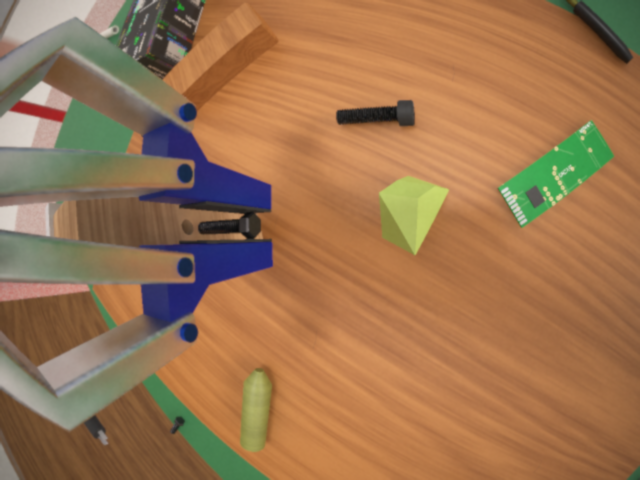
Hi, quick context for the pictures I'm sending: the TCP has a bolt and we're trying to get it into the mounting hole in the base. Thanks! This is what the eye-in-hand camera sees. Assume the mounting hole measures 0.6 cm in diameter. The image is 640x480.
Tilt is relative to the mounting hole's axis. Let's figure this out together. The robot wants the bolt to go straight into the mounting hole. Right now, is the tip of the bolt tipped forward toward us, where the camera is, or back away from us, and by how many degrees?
Back away from us, 5 degrees.
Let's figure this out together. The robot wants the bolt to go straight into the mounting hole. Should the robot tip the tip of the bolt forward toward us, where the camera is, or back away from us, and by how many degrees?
Forward toward us, 5 degrees.
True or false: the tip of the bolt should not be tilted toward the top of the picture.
True
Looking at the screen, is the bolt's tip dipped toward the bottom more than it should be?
No
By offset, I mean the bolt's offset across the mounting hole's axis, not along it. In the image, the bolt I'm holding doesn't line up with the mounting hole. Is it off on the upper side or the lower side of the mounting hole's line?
lower
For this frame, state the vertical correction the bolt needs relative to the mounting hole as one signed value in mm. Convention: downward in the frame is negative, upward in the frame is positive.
+2.5 mm
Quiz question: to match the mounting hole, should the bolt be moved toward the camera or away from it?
Toward it
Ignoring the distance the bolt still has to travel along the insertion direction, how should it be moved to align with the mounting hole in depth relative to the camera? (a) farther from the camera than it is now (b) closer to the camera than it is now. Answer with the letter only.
b
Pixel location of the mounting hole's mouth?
(187, 227)
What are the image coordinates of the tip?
(202, 228)
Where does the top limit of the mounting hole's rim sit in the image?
(184, 219)
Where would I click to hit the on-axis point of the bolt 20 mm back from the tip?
(243, 225)
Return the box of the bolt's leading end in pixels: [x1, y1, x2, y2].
[197, 221, 206, 234]
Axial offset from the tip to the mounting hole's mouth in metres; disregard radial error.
0.0047 m
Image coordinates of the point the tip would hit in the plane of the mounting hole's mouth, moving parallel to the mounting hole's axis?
(193, 231)
